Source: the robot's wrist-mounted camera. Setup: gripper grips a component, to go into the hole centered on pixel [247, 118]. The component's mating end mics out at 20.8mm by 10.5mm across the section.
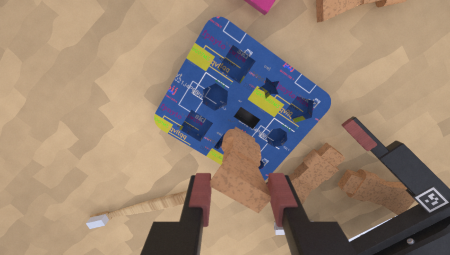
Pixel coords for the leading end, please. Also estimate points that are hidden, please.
(242, 136)
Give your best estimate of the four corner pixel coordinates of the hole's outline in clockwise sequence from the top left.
(240, 106), (260, 119), (253, 129), (233, 116)
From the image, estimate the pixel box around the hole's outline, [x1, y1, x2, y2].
[233, 106, 260, 129]
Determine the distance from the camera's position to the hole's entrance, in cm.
19.8 cm
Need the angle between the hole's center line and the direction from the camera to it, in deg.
20°
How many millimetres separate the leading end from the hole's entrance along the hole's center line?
Unclear at this size: roughly 0 to 14 mm. A closer look would help.
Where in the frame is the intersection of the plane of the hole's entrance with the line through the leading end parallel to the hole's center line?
(241, 133)
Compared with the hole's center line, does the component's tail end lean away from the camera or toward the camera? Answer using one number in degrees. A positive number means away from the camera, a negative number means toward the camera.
0
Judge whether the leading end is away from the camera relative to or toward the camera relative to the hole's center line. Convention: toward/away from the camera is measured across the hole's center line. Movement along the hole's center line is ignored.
Away
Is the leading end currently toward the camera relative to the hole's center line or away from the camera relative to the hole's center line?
Away
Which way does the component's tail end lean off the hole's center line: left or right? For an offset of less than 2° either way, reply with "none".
Left
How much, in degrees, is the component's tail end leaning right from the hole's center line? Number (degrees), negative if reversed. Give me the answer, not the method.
-3
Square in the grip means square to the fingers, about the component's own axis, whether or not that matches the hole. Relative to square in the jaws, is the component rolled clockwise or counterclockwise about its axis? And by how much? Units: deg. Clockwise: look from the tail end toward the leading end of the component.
Clockwise, 32°
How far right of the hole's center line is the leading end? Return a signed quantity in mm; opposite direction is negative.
-6.4
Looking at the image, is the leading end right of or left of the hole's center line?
Left
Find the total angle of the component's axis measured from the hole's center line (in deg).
3°
